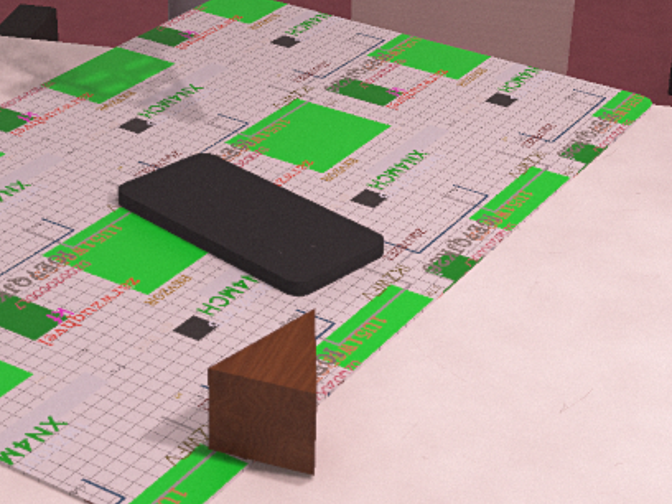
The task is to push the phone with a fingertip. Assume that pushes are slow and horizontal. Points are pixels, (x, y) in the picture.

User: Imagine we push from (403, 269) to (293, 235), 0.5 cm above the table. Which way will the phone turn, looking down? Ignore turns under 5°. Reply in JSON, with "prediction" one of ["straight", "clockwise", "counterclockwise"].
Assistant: {"prediction": "straight"}

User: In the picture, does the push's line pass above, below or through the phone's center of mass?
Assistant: Through it

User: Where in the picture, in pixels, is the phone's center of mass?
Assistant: (247, 219)
